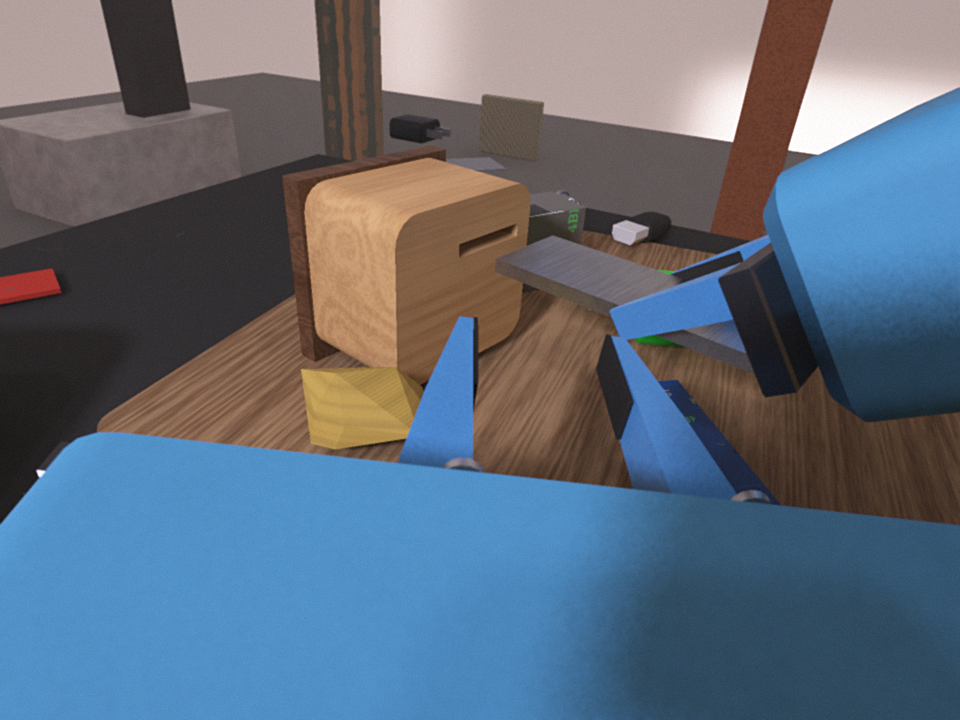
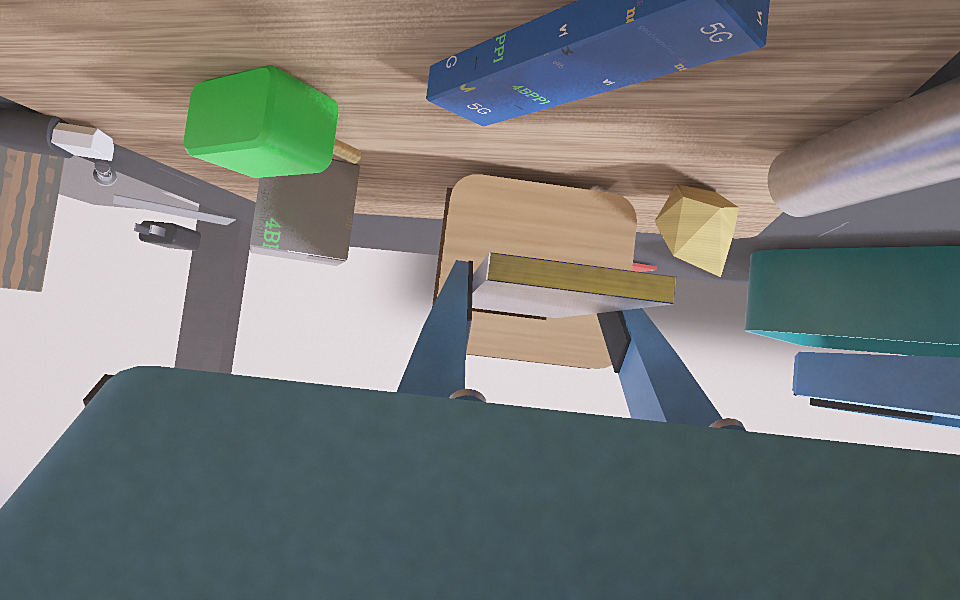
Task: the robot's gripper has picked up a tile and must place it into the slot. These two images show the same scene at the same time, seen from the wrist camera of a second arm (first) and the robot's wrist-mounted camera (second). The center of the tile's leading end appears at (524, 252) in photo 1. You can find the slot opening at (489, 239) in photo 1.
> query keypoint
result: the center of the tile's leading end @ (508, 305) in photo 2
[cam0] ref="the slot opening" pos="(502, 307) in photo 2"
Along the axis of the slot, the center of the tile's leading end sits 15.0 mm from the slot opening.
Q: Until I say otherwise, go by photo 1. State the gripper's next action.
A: It's lined up and straight, so push it straight in.
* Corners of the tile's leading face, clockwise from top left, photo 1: (495, 258), (552, 235), (550, 247), (494, 271)
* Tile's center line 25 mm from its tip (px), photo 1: (589, 276)
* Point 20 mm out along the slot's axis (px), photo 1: (536, 256)
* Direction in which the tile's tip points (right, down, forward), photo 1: [-0.75, -0.38, 0.54]
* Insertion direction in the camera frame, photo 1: [-0.75, -0.38, 0.54]
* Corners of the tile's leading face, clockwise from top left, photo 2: (460, 291), (556, 303), (555, 318), (458, 306)
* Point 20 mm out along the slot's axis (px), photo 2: (510, 304)
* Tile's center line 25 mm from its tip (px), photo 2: (520, 300)
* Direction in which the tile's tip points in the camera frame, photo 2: [-0.09, 0.06, 0.99]
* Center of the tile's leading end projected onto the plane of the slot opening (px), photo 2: (502, 307)
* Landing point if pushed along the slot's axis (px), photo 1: (489, 240)
